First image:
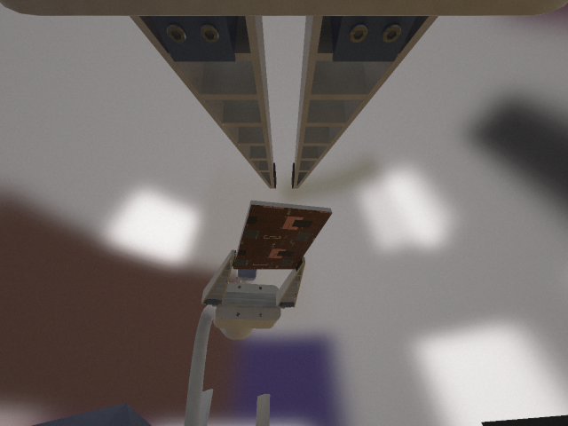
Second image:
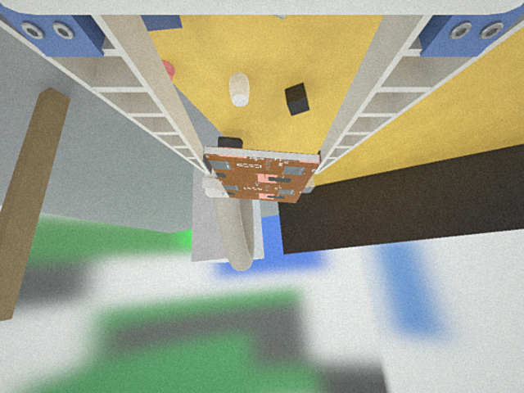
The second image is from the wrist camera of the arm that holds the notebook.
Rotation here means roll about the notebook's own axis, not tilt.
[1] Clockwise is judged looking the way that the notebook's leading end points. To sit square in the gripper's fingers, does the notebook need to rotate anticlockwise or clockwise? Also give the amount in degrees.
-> Anticlockwise, 5 degrees
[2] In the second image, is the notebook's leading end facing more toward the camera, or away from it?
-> Away
